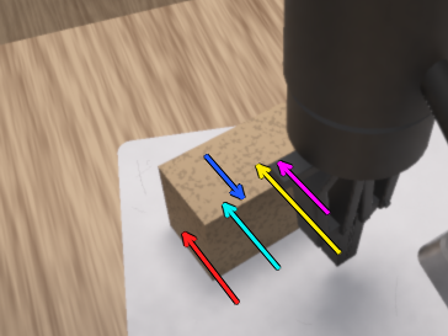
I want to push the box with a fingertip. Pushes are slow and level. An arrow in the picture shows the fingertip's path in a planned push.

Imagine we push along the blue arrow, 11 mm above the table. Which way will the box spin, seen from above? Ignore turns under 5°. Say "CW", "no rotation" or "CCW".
no rotation
